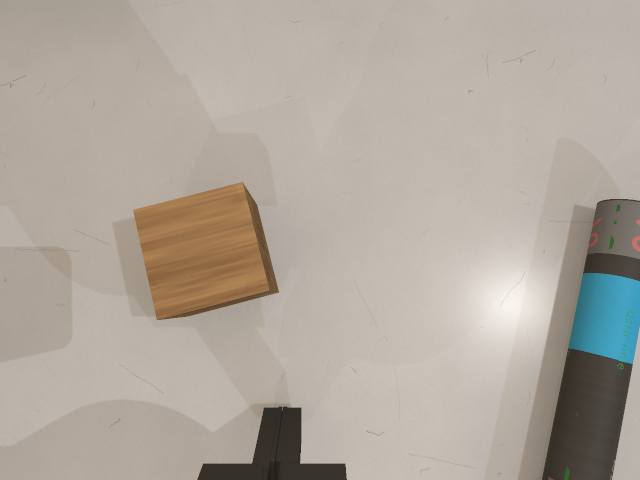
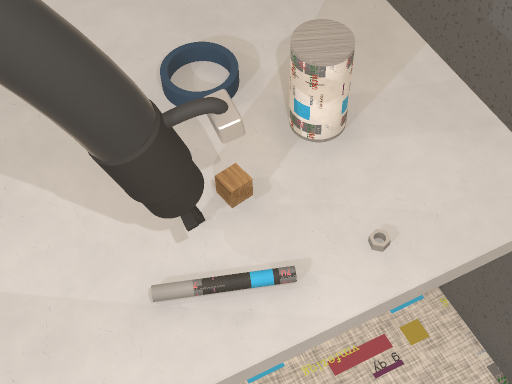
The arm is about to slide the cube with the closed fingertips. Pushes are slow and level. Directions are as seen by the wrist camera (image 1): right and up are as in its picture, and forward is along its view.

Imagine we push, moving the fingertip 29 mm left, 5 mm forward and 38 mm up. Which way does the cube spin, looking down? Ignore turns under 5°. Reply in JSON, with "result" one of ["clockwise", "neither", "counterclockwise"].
{"result": "clockwise"}

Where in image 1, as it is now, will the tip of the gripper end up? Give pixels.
(187, 288)

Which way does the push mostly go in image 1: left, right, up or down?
up

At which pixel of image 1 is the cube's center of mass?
(213, 255)

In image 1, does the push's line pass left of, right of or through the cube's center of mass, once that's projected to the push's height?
Left of it

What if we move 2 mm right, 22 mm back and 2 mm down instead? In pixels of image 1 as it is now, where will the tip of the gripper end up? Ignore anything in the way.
(284, 466)
